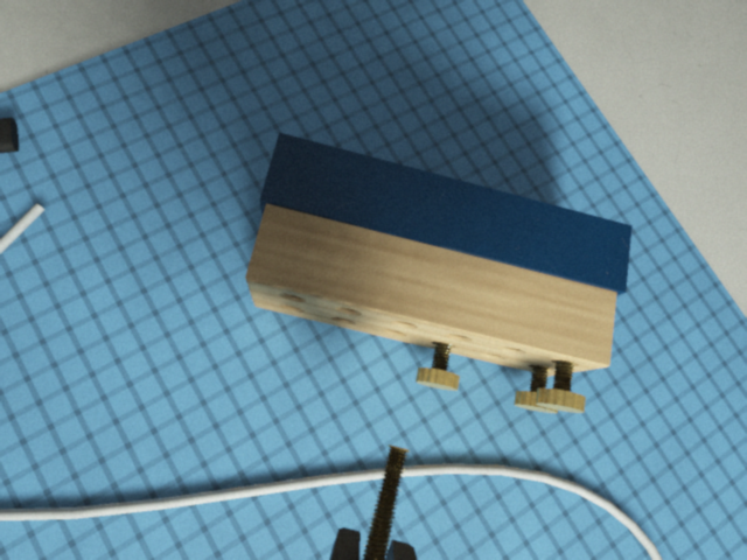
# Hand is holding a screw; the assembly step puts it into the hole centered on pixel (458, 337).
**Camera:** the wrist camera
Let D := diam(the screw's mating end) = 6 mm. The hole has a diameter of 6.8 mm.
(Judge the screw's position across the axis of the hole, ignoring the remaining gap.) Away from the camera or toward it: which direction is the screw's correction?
Away from the camera.
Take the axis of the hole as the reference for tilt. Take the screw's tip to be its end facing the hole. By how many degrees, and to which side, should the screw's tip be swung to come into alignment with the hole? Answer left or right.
1.7 degrees, left
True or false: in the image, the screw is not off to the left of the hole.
False
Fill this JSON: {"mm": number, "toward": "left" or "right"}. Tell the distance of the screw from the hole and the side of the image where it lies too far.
{"mm": 10.9, "toward": "left"}
